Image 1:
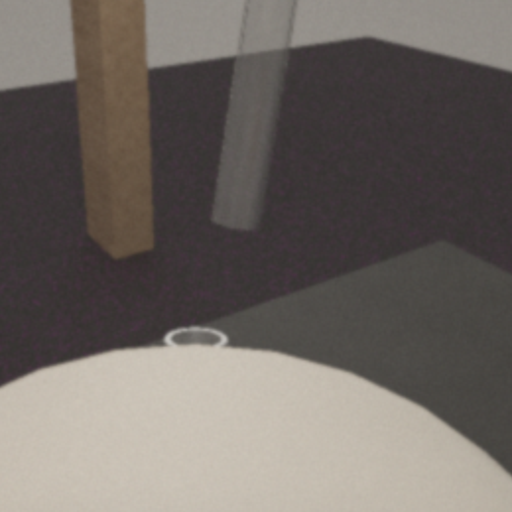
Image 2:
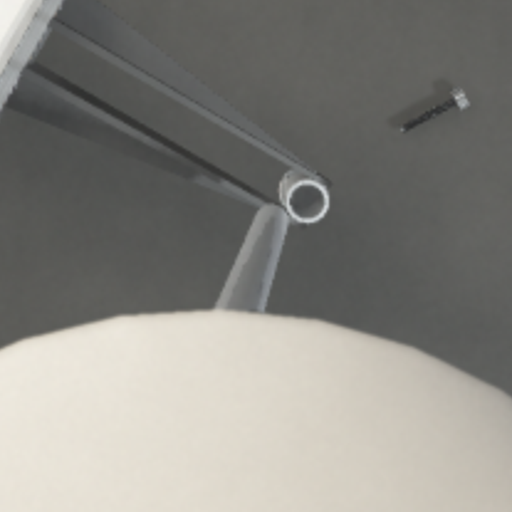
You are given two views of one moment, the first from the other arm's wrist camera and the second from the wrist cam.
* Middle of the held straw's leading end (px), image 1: [235, 223]
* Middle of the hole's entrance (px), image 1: [195, 338]
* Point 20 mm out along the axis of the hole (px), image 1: [196, 257]
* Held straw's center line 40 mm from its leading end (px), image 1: [265, 36]
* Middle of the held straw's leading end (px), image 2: [271, 220]
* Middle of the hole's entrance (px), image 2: [307, 201]
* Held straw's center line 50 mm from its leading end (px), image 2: [255, 266]
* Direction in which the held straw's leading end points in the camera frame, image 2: [0.12, -0.16, 0.98]
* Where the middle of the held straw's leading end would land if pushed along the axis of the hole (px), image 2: [270, 207]
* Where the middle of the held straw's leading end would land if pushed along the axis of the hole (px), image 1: [233, 354]

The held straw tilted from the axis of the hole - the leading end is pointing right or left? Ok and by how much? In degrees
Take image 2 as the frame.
Right, 6°

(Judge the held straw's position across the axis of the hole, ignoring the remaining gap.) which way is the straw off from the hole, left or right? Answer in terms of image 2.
left

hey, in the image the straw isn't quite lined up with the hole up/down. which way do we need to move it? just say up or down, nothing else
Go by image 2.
up

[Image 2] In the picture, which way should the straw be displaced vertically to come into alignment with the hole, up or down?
Up

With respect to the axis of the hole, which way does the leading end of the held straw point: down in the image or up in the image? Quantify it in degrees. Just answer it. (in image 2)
Up, 5°
